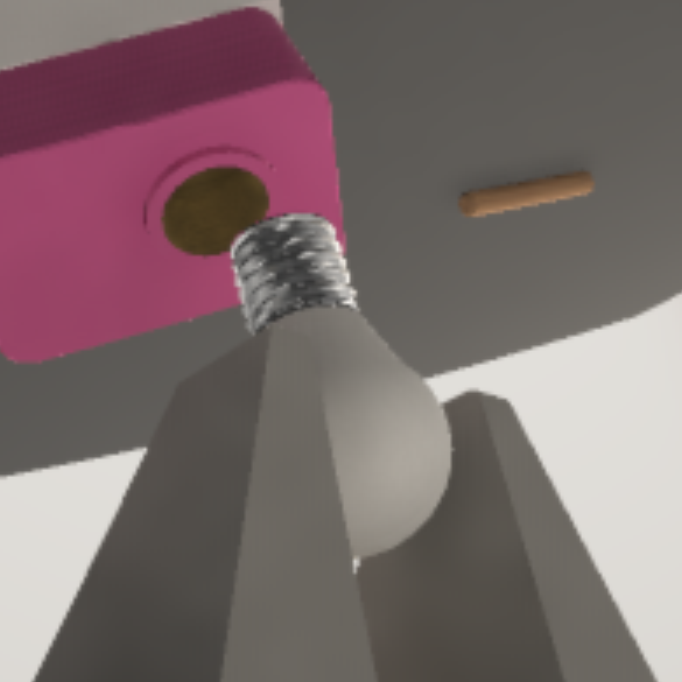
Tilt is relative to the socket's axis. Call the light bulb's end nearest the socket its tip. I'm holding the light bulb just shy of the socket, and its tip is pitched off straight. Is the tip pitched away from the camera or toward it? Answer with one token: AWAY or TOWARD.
TOWARD
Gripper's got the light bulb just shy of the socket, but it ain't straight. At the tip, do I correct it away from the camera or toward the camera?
Away
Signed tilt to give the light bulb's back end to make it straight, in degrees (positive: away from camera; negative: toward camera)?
-18°
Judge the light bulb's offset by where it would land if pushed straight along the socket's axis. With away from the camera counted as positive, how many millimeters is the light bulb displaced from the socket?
-4.1 mm
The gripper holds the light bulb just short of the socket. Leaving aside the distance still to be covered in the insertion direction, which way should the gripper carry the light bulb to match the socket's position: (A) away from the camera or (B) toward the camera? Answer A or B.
A
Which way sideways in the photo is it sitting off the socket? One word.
right
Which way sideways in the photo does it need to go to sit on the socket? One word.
left
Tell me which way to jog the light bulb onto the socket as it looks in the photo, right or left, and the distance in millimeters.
Left, 5.3 millimeters
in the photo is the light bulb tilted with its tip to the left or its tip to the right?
right
